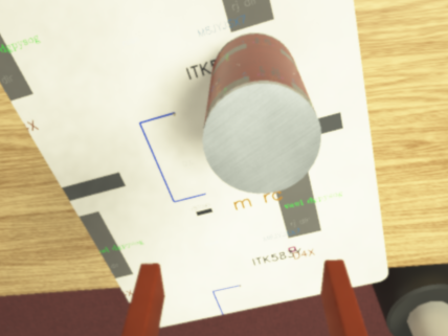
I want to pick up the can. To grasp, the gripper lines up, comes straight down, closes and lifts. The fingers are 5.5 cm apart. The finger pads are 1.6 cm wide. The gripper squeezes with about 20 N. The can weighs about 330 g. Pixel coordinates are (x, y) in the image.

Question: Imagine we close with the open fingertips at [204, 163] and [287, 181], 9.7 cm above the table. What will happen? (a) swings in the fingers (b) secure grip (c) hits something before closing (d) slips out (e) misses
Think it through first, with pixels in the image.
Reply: Way in: clear.
The fingers overlap it by 2.5 cm from their tips.
They meet a corner or a slope.
That's too steep for friction to hold.
Answer: d
